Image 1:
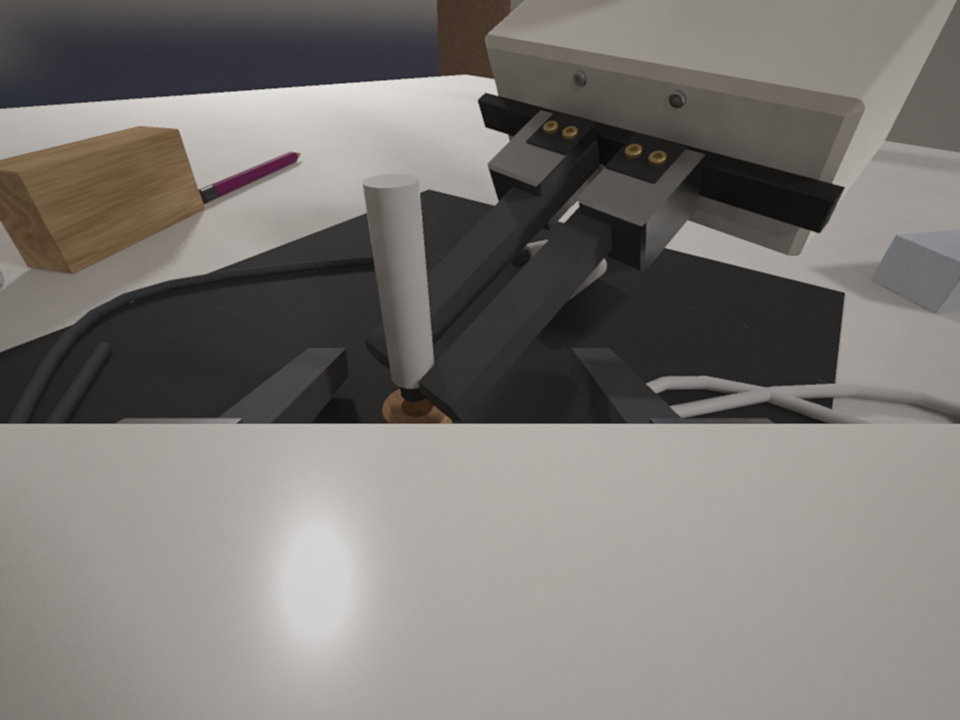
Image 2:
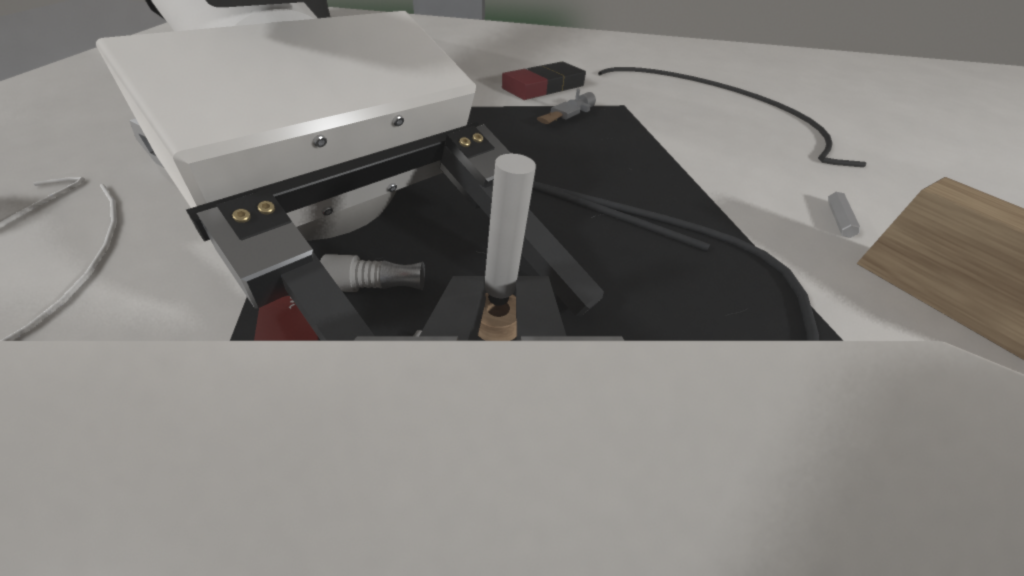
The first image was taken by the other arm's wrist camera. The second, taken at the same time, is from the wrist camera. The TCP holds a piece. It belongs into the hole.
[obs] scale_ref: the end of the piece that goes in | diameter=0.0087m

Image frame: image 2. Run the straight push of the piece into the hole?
Not yet. Swing the piece's tail end 3° left, pivoting on its tip. Then push it straight in.
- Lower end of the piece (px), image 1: [415, 393]
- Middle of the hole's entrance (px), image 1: [417, 405]
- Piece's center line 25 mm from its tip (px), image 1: [406, 320]
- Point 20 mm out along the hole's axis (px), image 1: [413, 353]
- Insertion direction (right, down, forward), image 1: [-0.02, 0.80, 0.60]
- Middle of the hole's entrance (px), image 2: [498, 308]
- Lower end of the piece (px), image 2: [498, 298]
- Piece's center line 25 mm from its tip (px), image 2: [504, 252]
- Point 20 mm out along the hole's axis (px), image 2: [499, 274]
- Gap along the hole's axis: 6 mm
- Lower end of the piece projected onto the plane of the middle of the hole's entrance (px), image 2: [498, 307]
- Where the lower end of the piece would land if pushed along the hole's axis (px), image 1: [416, 406]
